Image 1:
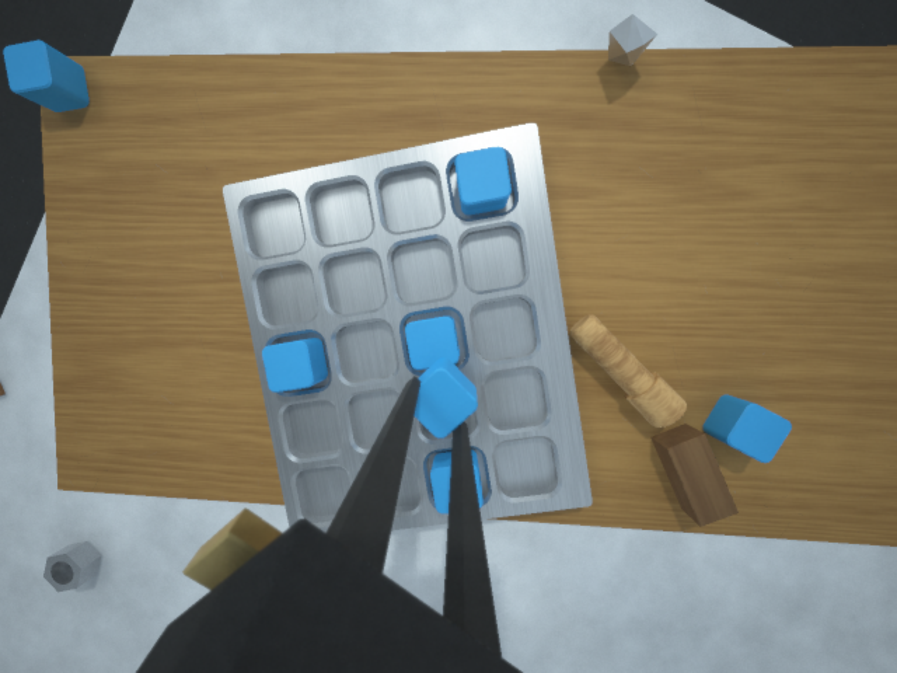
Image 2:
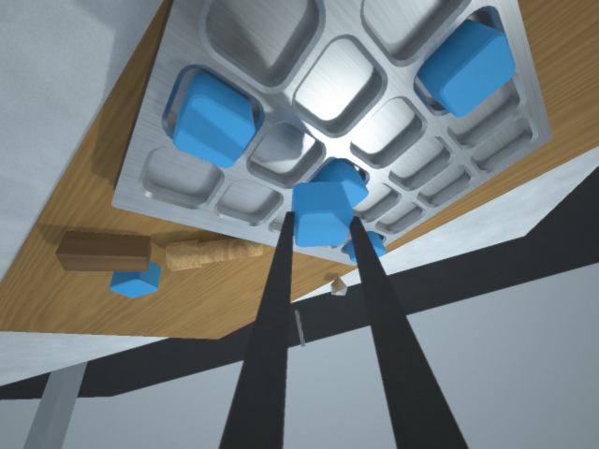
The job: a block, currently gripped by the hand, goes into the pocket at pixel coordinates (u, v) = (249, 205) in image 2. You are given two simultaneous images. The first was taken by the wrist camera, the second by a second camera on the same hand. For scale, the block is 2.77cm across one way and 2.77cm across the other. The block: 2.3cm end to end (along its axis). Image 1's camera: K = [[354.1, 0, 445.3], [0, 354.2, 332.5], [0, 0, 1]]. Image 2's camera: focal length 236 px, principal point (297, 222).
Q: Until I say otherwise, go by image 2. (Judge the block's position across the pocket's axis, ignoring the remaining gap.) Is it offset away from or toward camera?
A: Toward
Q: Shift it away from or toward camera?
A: Away
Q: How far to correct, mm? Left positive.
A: 40.3 mm
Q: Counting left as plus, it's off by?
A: -40.3 mm
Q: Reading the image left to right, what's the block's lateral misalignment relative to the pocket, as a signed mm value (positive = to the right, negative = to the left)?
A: +40.3 mm
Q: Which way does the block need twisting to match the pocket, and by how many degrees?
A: Clockwise, 34°
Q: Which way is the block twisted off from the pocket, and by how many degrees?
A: Counterclockwise, 34°
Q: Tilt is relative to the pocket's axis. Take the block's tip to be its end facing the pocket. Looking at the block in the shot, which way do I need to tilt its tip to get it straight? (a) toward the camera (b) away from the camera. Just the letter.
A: a
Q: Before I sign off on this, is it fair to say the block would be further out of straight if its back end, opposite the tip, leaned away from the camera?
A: No
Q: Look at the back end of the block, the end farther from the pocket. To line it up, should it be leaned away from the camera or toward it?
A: Away
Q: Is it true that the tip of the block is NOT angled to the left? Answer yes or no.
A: yes
